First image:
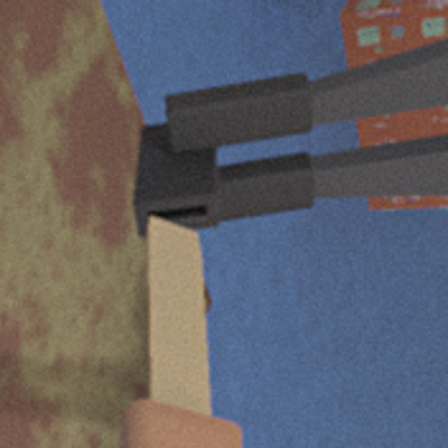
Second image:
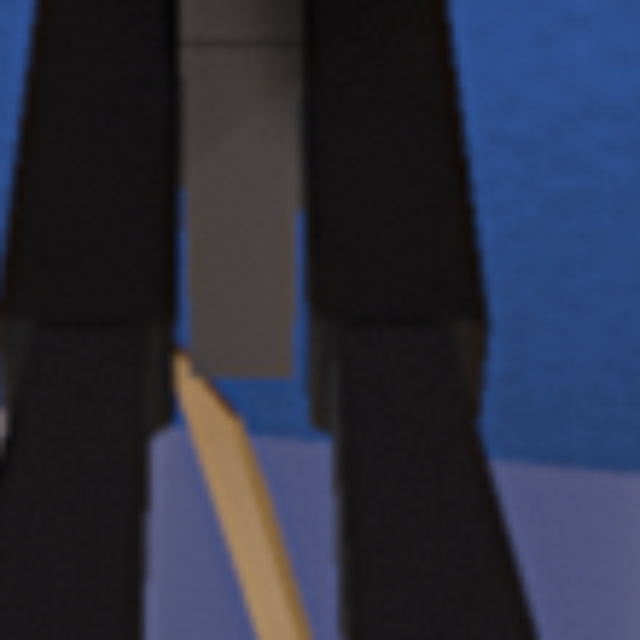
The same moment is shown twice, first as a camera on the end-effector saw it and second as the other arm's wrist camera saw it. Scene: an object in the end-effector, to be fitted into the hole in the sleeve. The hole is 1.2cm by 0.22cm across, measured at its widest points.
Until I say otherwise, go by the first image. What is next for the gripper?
Swing the object's tail end 3° left and 11° toward the camera, pivoting on its leading end. Turn it 31° counterclockwise, as seen from its tail end. Move the object 0.003 m away from the camera. Then push it straight in.

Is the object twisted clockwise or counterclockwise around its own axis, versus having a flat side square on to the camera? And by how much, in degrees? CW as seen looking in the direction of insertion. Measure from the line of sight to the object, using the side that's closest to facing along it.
clockwise, 25°

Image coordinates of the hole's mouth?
[176, 215]

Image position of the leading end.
[173, 225]

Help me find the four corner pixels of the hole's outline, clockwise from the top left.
[146, 214], [204, 206], [206, 216], [148, 224]

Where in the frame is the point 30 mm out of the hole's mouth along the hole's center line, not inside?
[172, 294]

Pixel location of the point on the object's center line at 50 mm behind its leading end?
[180, 422]

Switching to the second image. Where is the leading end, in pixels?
[201, 375]

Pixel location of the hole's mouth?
[241, 284]

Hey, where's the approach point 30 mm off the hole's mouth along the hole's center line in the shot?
[241, 533]

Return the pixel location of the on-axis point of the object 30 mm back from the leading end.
[274, 607]

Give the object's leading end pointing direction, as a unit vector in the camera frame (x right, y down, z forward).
[-0.19, -0.74, -0.64]

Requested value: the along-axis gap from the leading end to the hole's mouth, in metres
0.010 m

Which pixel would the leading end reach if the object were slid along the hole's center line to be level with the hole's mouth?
[199, 285]

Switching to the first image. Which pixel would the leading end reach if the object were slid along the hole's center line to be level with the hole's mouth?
[174, 201]

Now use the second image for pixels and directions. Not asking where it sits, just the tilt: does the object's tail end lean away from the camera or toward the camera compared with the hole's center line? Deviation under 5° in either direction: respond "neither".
neither
